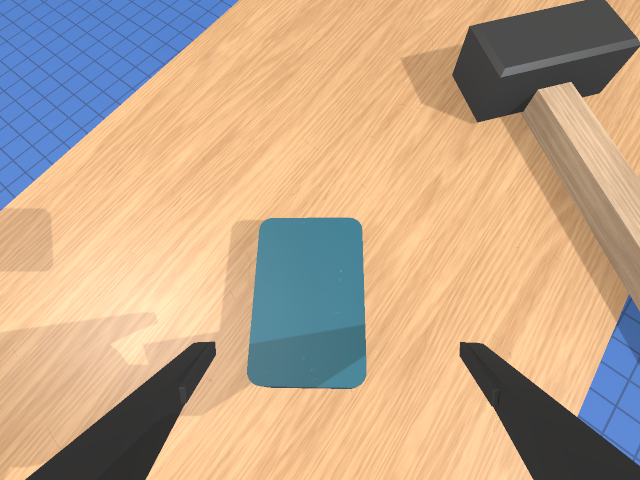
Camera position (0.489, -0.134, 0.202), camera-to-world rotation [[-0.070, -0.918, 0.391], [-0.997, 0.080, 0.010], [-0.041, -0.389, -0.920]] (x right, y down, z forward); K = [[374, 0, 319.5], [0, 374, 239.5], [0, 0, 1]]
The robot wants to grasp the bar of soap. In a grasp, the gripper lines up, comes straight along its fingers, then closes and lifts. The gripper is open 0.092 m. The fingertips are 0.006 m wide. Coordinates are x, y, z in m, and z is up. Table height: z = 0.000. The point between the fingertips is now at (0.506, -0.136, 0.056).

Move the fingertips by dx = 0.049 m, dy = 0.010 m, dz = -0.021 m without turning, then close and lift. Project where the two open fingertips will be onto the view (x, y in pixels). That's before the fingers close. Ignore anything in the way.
(213, 250) and (403, 249)

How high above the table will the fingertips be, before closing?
0.035 m

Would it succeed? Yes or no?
No

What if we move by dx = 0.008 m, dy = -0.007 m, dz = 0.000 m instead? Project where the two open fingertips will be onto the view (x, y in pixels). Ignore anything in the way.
(233, 324) and (471, 324)

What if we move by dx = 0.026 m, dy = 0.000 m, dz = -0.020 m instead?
(230, 294) and (433, 294)

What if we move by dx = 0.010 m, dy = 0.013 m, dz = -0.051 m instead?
(220, 342) and (398, 342)

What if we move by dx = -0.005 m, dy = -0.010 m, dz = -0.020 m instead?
(252, 363) and (470, 364)
